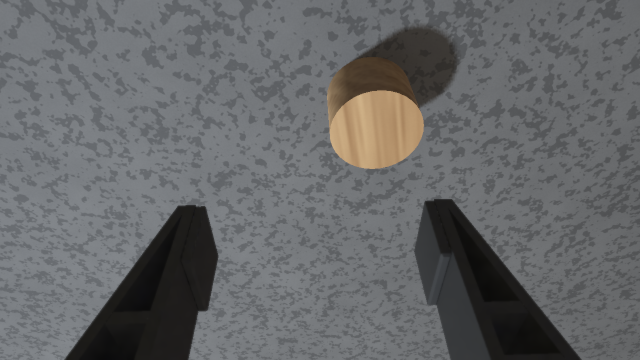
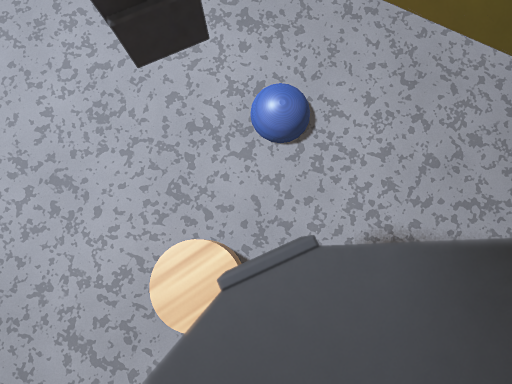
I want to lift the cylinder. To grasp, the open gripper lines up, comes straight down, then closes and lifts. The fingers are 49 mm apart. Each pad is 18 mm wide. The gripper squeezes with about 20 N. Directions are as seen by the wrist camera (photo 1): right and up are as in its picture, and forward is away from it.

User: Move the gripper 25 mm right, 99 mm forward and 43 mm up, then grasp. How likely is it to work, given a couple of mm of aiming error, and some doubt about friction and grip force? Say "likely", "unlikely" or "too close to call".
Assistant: likely
